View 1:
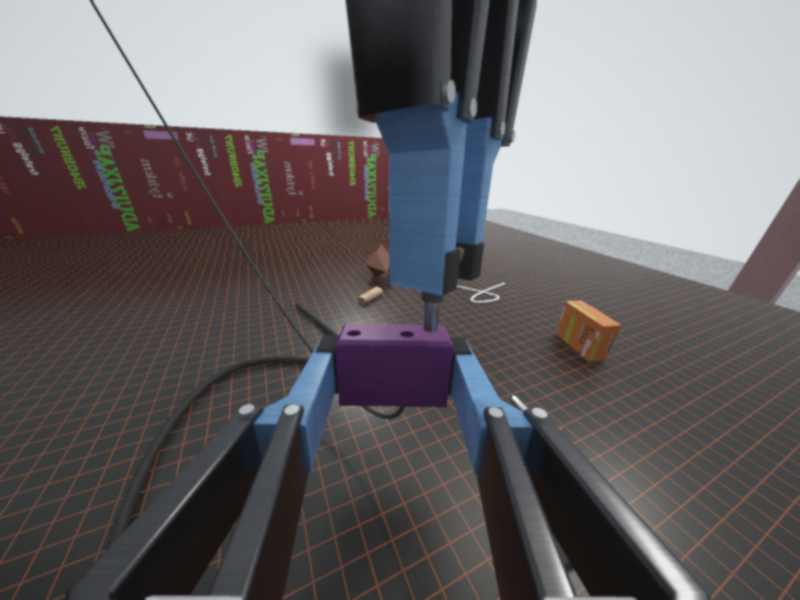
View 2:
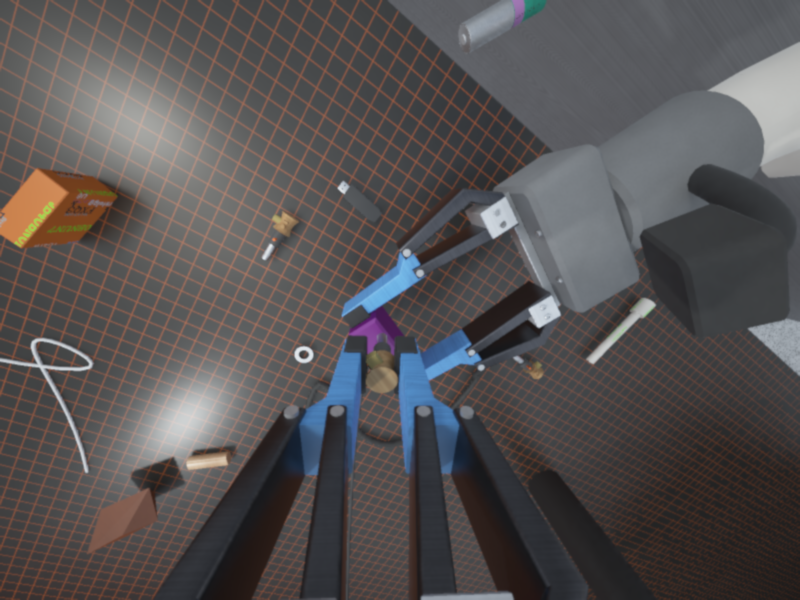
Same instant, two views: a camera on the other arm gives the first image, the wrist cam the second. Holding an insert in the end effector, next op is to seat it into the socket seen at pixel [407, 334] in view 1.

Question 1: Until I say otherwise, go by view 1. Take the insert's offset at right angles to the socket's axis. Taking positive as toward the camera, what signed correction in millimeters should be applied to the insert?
-5.0 mm
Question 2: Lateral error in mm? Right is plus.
10.7 mm
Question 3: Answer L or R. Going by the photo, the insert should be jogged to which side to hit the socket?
L
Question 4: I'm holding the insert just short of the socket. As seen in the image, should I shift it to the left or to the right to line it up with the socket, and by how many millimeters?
To the left, 10.7 mm
